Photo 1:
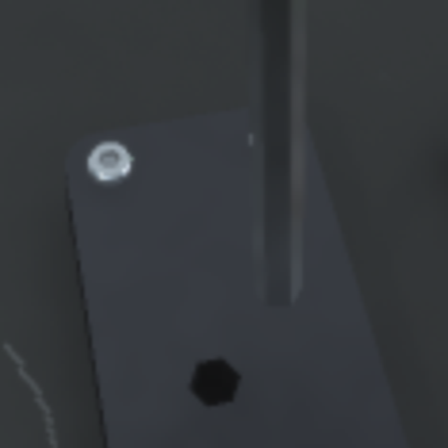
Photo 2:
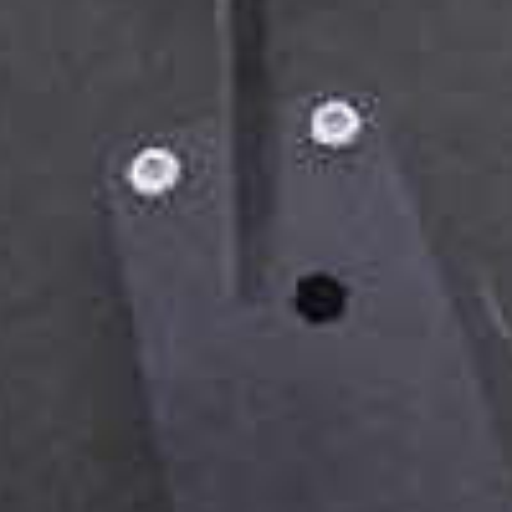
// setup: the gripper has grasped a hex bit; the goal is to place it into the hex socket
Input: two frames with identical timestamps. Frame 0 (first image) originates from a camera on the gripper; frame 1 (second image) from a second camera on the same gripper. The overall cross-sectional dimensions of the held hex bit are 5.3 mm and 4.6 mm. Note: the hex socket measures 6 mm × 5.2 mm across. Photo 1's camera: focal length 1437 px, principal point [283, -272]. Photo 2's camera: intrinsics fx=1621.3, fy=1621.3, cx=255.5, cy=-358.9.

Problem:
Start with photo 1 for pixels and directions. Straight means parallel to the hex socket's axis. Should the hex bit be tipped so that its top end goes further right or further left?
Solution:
right
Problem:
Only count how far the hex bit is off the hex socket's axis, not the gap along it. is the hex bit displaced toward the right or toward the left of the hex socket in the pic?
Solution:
toward the right
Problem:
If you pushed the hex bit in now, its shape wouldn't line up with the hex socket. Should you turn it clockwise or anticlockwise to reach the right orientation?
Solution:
Turn it anticlockwise.
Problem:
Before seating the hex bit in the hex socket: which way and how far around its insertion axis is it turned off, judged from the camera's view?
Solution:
clockwise 14°
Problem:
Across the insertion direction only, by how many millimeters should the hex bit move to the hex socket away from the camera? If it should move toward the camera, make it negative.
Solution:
-5.0 mm
